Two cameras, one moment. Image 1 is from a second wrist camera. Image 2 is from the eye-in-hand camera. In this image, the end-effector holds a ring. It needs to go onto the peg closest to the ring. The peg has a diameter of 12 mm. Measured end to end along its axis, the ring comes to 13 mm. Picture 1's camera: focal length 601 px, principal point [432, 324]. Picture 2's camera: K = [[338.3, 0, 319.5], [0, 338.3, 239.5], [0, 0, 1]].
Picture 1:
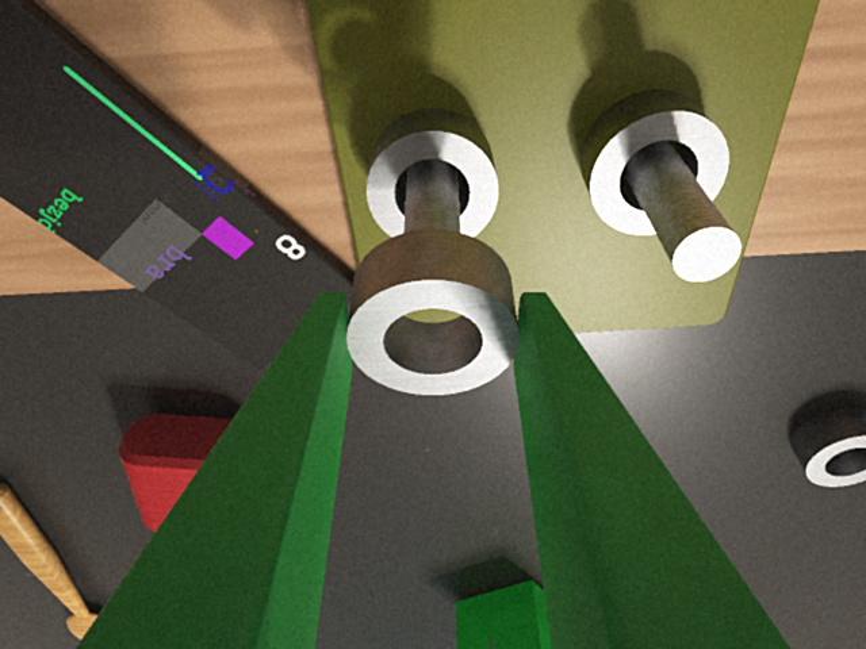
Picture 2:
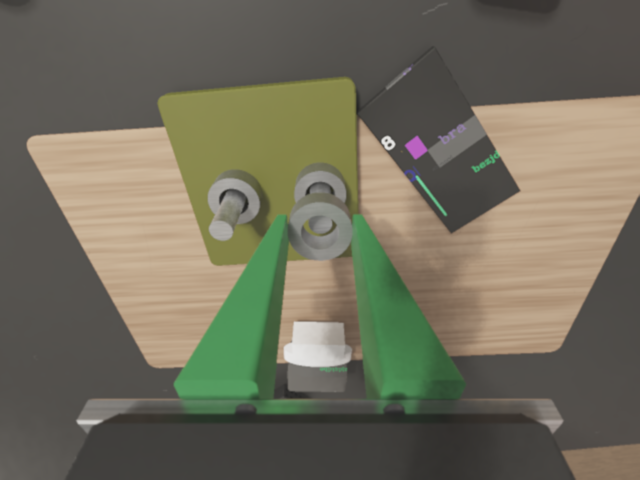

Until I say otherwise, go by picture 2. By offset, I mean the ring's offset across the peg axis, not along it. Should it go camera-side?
No.

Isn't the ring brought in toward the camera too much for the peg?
Yes

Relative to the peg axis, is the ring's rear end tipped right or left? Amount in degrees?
0 degrees

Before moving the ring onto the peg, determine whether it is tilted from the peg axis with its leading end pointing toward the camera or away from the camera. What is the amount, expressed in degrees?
6 degrees away

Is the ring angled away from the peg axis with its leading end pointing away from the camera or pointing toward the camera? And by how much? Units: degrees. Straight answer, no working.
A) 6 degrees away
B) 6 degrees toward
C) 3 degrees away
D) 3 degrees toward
A

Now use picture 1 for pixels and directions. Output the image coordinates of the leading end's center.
[432, 291]

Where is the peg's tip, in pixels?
[432, 274]

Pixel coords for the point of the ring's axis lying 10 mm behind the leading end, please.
[432, 329]

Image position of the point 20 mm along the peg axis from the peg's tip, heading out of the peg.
[432, 345]

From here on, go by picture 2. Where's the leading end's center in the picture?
[320, 220]

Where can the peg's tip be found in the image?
[320, 223]

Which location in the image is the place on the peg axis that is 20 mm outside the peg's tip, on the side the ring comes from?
[320, 246]

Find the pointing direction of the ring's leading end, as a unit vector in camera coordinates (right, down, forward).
[0.01, -0.47, 0.88]

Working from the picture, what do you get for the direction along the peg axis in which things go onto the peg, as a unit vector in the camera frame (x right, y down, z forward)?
[0.00, -0.56, 0.83]

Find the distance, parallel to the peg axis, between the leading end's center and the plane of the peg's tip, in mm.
2 mm

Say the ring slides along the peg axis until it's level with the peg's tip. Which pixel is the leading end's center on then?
[320, 219]

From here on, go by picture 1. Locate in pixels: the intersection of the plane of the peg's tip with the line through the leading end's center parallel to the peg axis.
[432, 285]
